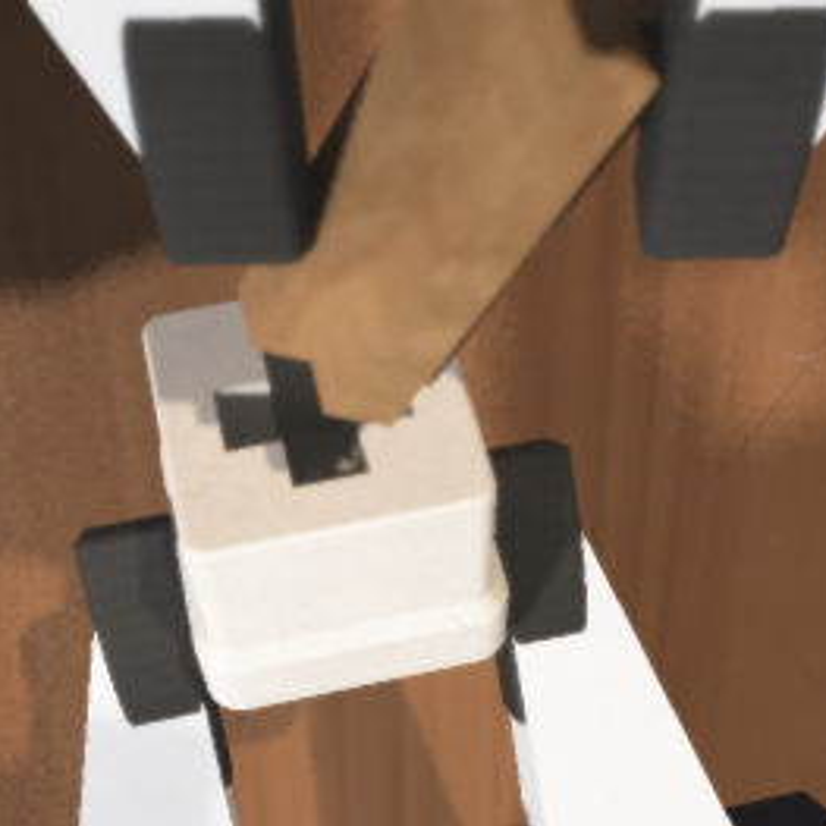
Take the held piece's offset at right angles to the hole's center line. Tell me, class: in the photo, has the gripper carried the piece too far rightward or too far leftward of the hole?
It has carried it too far rightward.
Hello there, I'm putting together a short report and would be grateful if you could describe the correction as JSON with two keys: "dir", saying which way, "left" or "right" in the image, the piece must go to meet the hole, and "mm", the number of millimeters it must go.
{"dir": "left", "mm": 2}
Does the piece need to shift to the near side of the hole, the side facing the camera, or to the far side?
far
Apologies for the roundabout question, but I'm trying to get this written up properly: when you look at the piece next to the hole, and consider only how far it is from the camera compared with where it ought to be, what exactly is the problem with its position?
It's too close to the camera
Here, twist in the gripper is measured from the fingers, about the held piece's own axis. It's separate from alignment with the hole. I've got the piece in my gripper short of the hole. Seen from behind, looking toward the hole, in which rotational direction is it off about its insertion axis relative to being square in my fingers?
Counter-clockwise
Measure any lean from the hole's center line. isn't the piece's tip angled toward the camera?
yes
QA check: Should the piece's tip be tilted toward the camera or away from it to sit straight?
The tip should be tilted 2° away from the camera.
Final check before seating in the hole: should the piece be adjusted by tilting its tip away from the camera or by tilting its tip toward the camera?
It should be adjusted by tilting its tip 2° away from the camera.
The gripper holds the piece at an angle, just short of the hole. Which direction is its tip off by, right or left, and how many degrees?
Left, 32 degrees
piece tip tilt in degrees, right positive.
-32
